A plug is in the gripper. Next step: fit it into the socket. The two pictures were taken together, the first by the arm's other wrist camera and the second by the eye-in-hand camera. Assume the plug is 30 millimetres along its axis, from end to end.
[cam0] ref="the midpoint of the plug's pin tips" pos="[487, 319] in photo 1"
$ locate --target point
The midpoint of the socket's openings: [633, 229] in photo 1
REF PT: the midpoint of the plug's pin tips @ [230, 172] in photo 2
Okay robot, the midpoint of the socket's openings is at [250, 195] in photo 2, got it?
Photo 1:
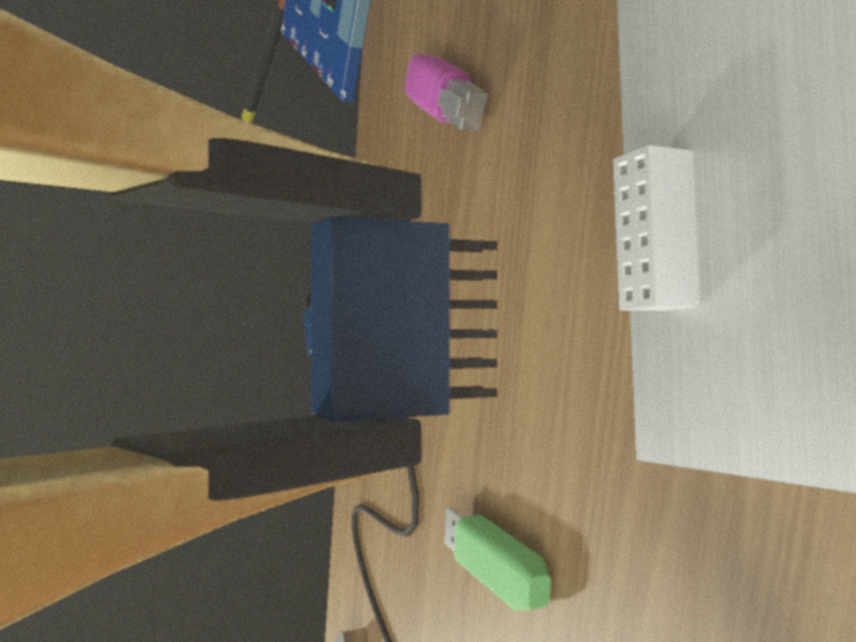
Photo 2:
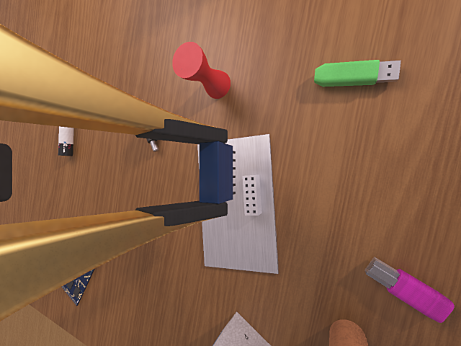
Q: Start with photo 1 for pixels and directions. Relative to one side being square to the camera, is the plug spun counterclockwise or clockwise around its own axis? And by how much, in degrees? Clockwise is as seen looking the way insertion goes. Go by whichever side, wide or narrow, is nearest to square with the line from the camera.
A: 0°

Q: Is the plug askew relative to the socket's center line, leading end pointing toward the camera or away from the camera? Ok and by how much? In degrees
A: 0°

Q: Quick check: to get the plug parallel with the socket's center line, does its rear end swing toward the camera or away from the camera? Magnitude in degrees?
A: 0°

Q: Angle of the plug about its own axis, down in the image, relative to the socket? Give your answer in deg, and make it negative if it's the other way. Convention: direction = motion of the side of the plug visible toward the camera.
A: 4

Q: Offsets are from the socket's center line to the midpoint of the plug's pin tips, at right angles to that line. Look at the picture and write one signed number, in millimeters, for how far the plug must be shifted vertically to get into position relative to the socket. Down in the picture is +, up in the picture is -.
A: -17 mm

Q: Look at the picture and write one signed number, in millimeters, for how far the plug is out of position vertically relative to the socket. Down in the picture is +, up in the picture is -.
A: +17 mm

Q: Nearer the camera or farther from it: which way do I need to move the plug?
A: Farther from it.

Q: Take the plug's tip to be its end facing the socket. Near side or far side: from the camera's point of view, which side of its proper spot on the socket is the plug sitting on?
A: Near side
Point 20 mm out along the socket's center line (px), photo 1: [548, 224]
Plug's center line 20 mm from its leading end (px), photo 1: [381, 319]
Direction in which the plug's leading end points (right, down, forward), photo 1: [0.91, 0.00, 0.42]
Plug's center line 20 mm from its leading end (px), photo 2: [217, 172]
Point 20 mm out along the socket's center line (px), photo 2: [241, 198]
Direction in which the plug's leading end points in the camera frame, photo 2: [0.38, 0.00, 0.93]
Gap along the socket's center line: 34 mm
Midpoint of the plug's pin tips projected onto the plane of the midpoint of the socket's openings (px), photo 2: [247, 172]
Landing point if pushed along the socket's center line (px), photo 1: [640, 319]
